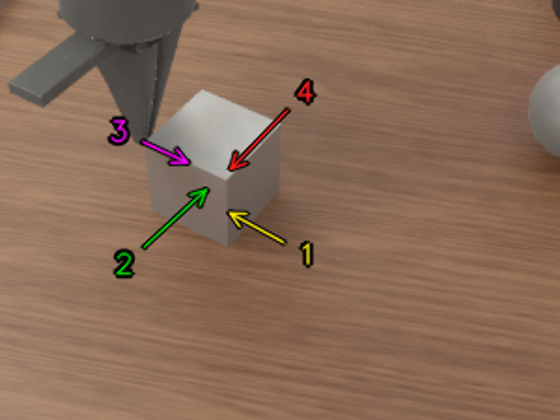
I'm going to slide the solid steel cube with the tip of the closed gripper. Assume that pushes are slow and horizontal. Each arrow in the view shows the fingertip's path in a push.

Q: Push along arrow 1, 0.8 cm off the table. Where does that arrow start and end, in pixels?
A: From [283, 242] to [230, 213]

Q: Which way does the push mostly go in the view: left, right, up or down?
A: left

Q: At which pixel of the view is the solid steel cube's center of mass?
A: [214, 167]

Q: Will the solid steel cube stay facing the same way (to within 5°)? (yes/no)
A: no
